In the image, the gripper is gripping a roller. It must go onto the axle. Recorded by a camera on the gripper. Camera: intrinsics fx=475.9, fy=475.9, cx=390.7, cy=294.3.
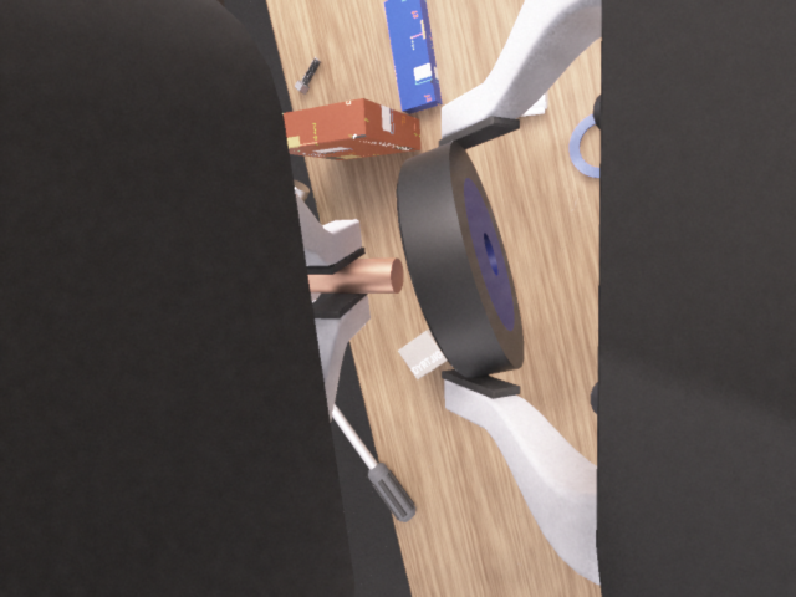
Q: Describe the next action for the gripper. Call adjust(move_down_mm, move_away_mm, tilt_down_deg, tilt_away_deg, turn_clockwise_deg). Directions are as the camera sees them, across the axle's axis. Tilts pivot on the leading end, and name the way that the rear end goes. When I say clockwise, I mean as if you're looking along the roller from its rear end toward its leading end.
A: adjust(1.8, -2.6, 15, -1, 0)
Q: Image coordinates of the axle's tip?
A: (397, 275)
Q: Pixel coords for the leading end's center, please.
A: (443, 268)
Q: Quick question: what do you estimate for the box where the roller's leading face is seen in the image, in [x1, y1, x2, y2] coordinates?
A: [394, 160, 479, 378]
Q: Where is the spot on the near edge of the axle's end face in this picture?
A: (390, 275)
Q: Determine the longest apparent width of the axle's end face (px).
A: 36
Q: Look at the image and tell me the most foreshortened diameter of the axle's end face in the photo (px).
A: 13
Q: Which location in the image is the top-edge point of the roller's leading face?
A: (415, 162)
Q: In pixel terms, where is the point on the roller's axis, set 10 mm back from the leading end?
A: (483, 256)
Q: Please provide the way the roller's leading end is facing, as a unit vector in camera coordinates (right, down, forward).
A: [-0.89, 0.25, 0.37]
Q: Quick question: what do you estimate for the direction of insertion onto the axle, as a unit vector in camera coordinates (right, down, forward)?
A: [-0.93, -0.01, 0.38]
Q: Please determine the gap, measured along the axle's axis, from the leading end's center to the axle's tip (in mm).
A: 11
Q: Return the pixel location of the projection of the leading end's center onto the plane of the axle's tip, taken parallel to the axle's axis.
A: (401, 268)
